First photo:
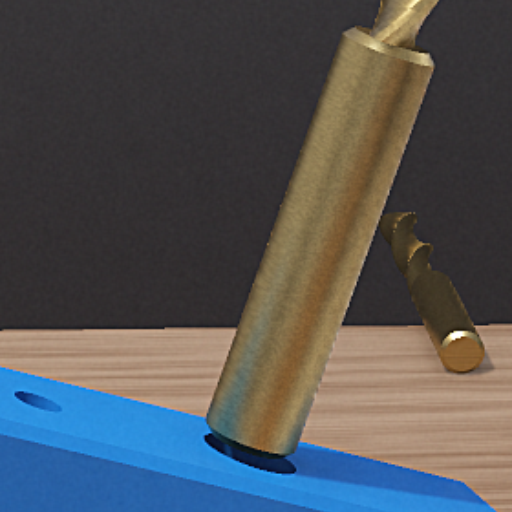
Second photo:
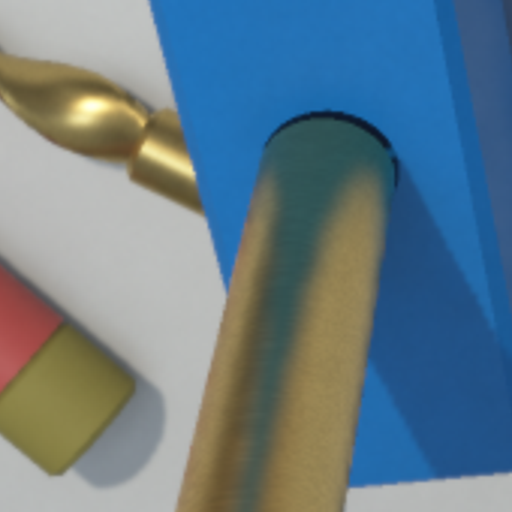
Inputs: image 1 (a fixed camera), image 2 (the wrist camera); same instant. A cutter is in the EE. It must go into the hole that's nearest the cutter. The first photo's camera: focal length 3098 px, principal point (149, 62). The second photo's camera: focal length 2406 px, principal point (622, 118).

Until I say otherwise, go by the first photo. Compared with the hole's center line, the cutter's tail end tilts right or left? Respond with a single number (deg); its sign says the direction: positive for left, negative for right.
0.3

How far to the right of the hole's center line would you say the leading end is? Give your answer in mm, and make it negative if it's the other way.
-1

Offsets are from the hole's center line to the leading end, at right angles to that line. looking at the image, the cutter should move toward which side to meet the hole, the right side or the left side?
the right side

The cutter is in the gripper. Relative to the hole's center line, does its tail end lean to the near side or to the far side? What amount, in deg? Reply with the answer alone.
near side, 0.7°

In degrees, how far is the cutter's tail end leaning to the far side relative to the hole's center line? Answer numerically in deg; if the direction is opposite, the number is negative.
-0.7
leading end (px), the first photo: (247, 443)
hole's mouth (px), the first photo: (250, 453)
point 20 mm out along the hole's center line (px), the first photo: (310, 287)
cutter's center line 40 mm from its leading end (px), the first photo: (367, 107)
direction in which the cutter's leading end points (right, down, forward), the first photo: [-0.33, 0.94, 0.14]
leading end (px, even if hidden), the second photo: (328, 168)
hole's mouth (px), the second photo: (330, 168)
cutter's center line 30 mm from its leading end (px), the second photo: (280, 412)
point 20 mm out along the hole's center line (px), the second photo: (302, 324)
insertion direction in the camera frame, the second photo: [0.00, -0.54, 0.84]
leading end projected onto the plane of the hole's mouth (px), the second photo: (329, 161)
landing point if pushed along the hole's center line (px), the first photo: (244, 452)
